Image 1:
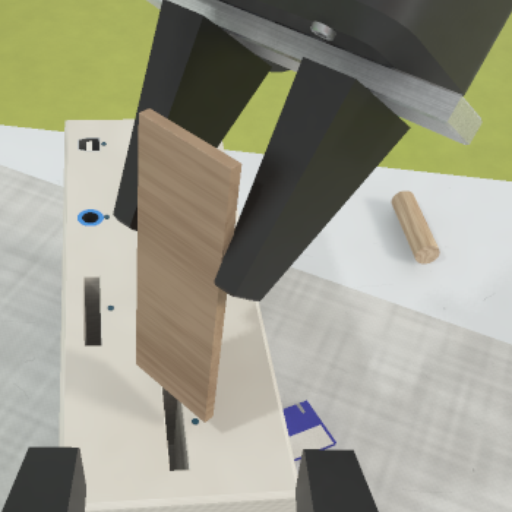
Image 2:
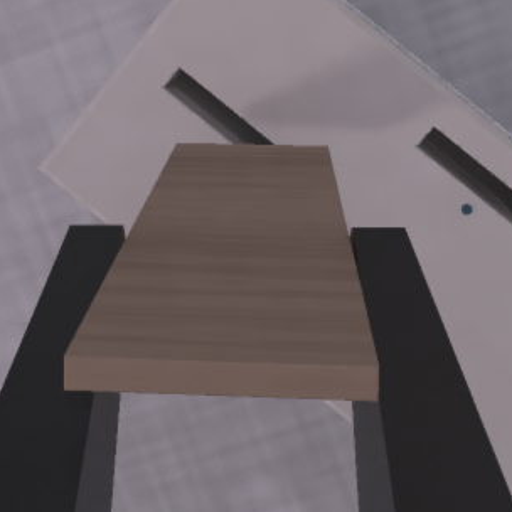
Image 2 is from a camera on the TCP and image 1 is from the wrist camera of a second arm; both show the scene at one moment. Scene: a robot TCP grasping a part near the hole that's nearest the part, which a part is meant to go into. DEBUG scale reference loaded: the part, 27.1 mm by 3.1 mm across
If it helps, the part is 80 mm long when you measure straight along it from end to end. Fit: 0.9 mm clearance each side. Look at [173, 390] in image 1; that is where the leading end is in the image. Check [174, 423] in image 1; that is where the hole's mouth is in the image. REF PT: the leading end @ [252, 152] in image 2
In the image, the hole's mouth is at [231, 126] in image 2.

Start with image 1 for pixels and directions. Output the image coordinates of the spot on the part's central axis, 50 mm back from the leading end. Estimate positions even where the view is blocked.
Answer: [181, 247]

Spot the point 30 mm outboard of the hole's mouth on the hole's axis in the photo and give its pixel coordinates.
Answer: [180, 350]

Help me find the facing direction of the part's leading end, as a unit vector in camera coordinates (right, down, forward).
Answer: [-0.05, 0.75, 0.66]

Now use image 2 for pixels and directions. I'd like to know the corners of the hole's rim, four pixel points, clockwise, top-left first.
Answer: [179, 67], [299, 165], [282, 184], [163, 87]

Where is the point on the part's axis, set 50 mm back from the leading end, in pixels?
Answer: [237, 254]

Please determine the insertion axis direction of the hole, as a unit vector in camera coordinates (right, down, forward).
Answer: [0.08, -0.09, 0.99]

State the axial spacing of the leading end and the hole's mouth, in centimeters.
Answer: 0.74 cm

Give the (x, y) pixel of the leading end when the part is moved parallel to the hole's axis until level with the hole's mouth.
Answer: [254, 143]

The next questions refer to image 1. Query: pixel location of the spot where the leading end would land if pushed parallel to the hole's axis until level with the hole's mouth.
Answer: [172, 406]

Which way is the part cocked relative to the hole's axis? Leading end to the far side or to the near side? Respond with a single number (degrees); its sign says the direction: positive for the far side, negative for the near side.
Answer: -2

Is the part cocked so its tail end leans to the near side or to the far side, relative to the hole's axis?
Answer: Far side

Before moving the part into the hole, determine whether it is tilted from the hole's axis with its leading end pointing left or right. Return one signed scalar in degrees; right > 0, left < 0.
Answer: 0

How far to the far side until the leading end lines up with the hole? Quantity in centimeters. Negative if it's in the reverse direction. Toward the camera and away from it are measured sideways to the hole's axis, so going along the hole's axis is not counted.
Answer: -0.54

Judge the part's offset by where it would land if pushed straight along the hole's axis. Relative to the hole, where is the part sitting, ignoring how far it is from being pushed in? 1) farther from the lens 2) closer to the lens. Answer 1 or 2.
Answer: 1

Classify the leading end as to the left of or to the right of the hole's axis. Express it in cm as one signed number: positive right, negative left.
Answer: -0.10

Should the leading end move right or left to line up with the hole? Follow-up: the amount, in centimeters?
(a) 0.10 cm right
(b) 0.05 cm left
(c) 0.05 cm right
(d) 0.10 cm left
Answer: a

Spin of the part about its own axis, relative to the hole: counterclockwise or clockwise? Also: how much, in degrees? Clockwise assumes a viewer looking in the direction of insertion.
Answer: Counterclockwise, 38°

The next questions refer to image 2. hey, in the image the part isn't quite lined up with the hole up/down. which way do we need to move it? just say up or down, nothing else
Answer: up

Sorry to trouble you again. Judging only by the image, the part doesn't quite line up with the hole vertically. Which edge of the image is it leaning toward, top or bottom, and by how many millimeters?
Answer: Bottom, 3.3 mm

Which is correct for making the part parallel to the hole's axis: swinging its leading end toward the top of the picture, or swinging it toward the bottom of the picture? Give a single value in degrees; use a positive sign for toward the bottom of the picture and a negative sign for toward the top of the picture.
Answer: 1

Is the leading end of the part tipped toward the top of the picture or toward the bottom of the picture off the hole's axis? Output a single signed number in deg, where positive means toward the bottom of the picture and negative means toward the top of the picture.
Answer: -1
